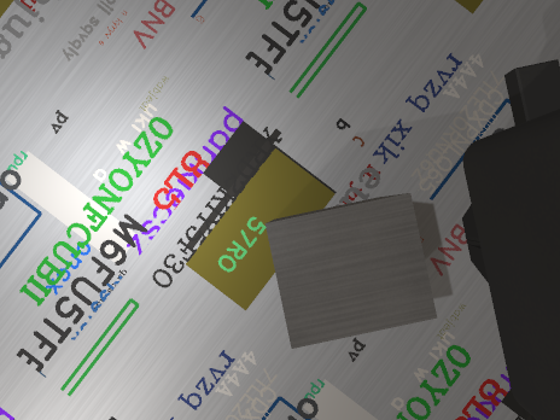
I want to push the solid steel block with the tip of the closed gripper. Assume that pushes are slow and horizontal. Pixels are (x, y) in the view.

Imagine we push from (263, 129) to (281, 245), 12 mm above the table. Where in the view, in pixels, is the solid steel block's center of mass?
(342, 260)

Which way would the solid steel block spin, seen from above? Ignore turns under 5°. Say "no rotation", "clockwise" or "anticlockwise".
anticlockwise
